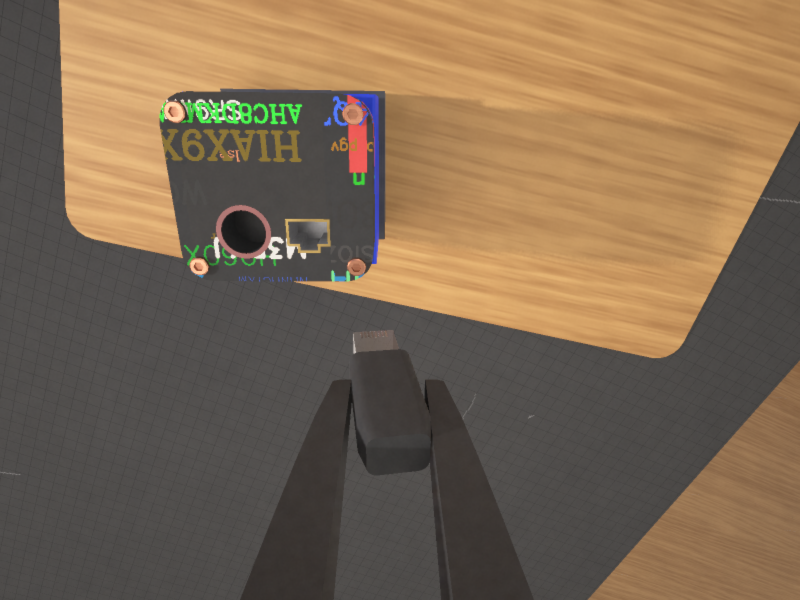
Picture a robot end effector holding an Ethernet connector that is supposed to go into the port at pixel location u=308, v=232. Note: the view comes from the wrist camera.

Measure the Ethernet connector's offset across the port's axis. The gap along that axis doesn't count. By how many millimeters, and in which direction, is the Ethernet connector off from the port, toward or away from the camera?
17.9 mm away from the camera

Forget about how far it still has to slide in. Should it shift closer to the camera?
Yes

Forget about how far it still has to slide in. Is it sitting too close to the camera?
No

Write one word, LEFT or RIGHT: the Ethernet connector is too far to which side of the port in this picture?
RIGHT

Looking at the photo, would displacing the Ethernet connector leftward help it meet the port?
Yes

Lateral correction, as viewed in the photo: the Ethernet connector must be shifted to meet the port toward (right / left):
Left

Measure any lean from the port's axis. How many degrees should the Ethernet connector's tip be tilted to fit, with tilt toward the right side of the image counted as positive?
8°

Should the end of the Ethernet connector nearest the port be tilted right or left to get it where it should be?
right

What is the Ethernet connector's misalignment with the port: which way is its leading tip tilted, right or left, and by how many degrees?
Left, 8 degrees
